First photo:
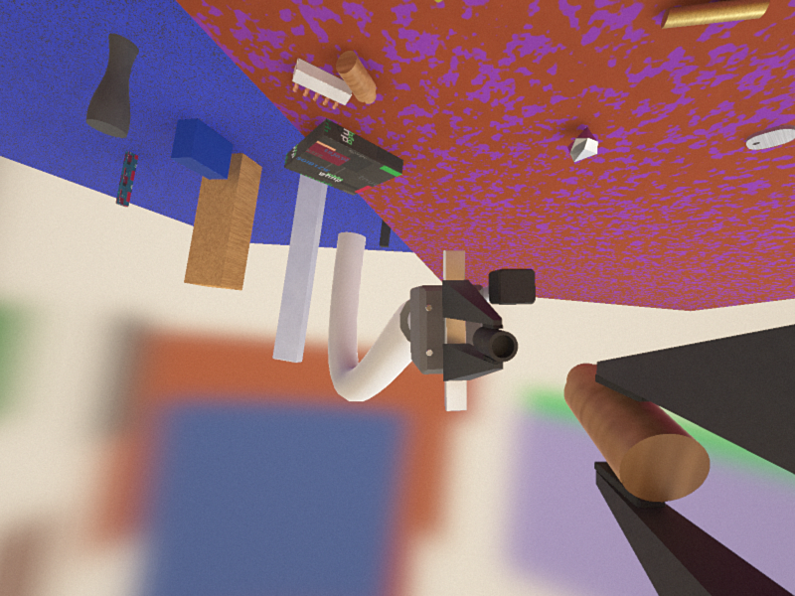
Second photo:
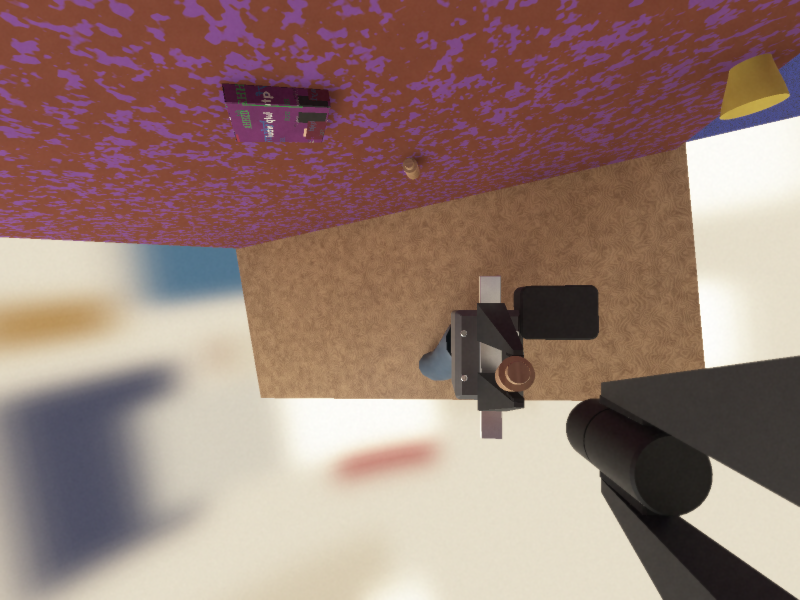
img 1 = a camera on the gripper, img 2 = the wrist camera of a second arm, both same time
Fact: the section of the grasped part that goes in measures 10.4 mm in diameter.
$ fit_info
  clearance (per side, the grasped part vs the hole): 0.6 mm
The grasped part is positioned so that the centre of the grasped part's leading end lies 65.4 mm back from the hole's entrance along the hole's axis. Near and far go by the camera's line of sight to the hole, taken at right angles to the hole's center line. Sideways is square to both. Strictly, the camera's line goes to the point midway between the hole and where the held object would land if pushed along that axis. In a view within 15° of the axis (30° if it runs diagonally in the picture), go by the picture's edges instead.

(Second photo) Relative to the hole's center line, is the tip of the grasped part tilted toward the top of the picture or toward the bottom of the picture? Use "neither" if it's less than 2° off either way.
Up
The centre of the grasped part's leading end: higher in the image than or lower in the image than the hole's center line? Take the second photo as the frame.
Higher
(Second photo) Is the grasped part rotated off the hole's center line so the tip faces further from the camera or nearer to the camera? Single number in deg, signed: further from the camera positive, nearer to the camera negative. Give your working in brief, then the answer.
Tip at (518, 372)
30 mm back along its center line: (510, 376)
If it were straight, that would be at (498, 362)
The difference has a component of 16.3 px further from the camera
At about 1.84 px/mm, that's 16.3 / 1.84 = 8.9 mm
Its back end leans asin(8.9 / 30) = 17° that way, so its tip points nearer to the camera
=> -17
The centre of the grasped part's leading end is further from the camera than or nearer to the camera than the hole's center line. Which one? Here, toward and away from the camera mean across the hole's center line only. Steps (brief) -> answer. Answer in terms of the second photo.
The second photo: tip at (518, 372), hole at (595, 428)
The first photo: tip at (584, 378), hole at (503, 346)
Let g be the gap along the axis, d the offset away from the second photo's camera, and s the offset downward in the second photo
s ≈ -3.7 mm
In the second photo it looks 35.4 mm out along the axis: 0.57 g - 0.82 d - 0.03 s = 35.4
In the first photo it looks -0.5 mm across the axis (down is positive): 0.79 d + 0.61 s = -0.5
Solving: g = 65.1 mm, d = 2.2 mm
=> Further
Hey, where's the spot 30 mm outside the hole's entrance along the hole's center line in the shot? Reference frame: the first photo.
(534, 359)
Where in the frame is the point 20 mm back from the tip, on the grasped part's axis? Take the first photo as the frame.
(621, 421)
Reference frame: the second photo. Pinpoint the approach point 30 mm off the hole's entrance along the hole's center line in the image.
(544, 397)
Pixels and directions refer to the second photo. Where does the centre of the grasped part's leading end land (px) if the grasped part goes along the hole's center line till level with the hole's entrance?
(610, 420)
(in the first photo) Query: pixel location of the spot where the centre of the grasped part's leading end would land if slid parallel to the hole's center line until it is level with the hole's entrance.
(496, 342)
